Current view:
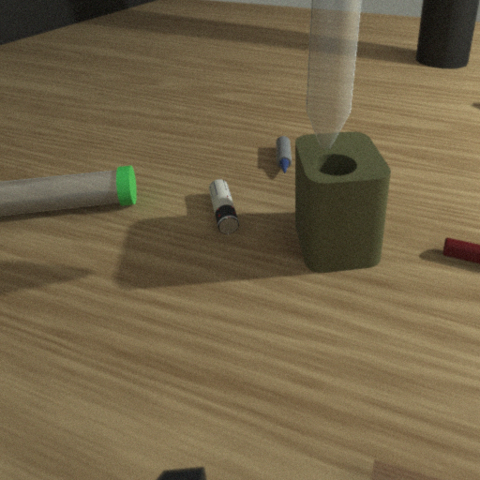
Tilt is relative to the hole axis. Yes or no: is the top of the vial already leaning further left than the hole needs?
no
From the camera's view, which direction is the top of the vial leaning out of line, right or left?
Right
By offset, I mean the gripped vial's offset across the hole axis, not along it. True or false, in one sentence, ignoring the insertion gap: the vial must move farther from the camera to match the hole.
True, it must move farther from the camera.
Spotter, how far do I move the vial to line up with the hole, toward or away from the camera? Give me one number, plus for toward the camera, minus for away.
-7 mm
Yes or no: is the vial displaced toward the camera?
Yes
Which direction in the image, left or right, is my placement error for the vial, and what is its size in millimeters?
Left, 6 mm
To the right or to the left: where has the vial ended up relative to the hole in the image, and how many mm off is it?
To the left, 6 mm
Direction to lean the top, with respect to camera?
Toward the camera.
